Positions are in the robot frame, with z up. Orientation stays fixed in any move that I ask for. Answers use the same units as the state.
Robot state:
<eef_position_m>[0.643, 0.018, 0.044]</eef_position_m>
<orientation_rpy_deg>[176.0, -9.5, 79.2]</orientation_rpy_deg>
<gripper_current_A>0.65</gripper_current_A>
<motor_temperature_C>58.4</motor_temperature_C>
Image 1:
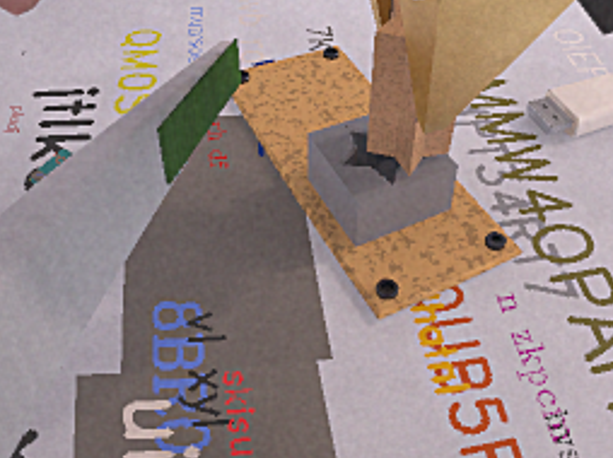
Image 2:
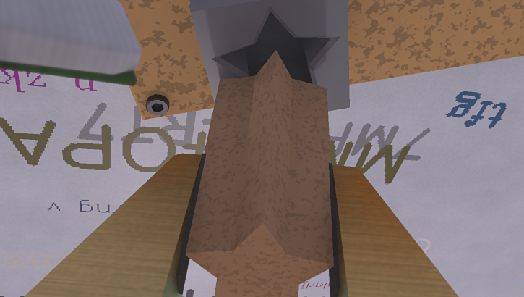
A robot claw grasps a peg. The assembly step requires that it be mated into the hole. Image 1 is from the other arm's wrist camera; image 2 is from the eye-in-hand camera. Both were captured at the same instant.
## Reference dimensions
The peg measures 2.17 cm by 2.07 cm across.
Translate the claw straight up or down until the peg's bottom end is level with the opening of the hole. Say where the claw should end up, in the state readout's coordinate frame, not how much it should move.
[0.643, 0.018, 0.042]
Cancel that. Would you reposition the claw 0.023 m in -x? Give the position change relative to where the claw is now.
[-0.023, 0.000, 0.000]
